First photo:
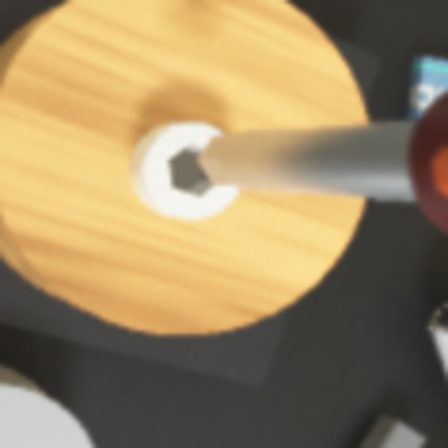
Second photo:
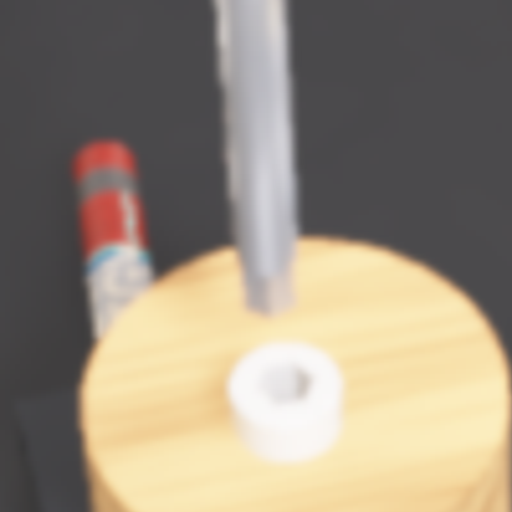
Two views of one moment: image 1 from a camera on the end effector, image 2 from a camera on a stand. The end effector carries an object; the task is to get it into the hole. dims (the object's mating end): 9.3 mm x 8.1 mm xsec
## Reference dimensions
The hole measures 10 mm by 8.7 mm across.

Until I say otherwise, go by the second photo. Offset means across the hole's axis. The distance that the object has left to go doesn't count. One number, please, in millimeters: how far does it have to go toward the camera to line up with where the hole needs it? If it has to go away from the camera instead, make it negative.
+1.2 mm
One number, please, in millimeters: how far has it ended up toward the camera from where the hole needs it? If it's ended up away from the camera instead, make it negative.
-1.2 mm
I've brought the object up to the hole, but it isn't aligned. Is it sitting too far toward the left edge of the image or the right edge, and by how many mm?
The left edge, 1.6 mm
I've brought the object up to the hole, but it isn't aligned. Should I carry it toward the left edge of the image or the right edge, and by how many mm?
The right edge, 1.6 mm
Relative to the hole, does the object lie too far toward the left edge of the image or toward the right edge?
It lies too far toward the left edge.
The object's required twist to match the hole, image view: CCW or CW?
CW
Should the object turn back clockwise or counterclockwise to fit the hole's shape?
clockwise
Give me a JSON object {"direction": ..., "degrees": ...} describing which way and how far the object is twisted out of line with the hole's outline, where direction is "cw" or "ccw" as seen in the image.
{"direction": "ccw", "degrees": 21}
